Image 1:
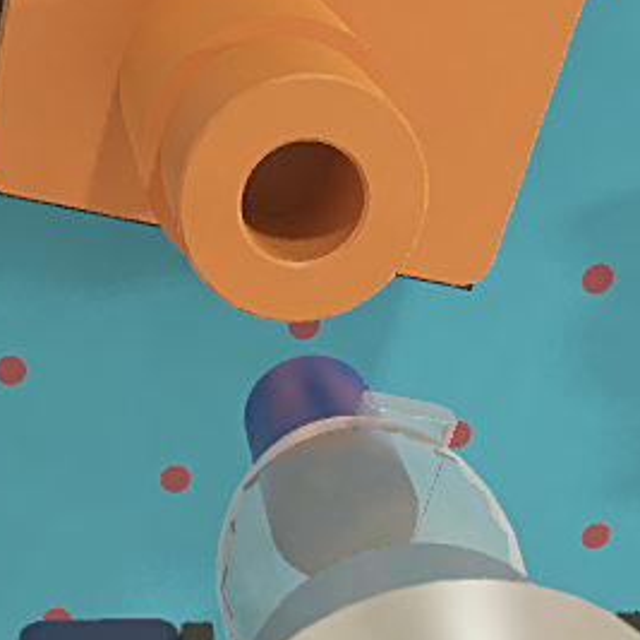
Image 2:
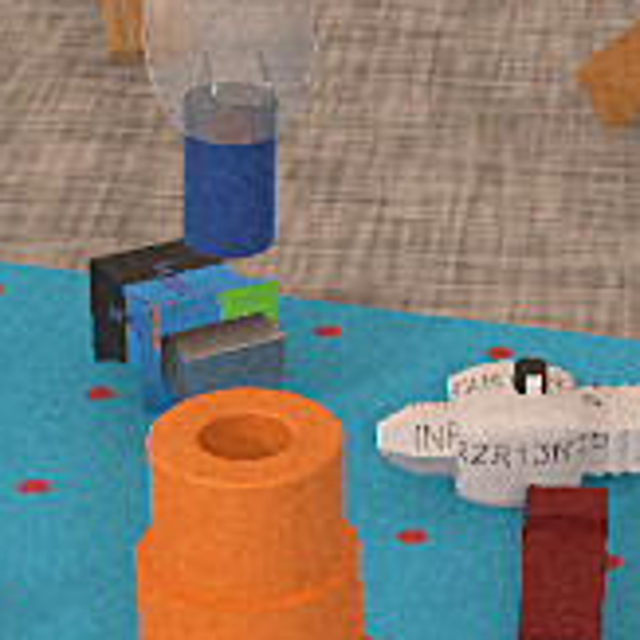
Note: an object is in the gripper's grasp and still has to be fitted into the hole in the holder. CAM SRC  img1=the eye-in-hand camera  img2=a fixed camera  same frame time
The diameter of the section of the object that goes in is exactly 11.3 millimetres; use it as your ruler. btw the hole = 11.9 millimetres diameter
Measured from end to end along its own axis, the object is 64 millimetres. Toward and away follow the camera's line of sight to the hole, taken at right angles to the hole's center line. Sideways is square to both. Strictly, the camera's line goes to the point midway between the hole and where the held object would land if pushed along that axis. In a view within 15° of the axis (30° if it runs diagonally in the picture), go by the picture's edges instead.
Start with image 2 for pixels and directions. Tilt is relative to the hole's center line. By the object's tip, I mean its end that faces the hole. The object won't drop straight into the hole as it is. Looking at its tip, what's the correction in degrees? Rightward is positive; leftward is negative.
+2°

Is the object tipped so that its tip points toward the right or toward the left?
Its tip points toward the left.

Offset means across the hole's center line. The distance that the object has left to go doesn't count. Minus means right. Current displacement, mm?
1 mm

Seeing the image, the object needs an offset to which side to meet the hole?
The right

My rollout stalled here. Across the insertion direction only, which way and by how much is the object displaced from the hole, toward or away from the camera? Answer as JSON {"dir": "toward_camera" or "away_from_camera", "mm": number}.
{"dir": "away_from_camera", "mm": 12}

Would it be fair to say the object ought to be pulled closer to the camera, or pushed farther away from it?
pulled
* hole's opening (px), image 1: x=303, y=203
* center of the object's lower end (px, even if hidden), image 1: x=307, y=413
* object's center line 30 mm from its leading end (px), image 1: x=370, y=589
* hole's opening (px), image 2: x=245, y=434
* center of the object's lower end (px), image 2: x=228, y=239
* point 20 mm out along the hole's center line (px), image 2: x=242, y=294
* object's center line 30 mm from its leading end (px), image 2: x=231, y=18
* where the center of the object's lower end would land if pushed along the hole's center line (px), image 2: x=232, y=386
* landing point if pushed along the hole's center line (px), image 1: x=269, y=323

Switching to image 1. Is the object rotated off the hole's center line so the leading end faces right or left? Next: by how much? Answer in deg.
right, 1°
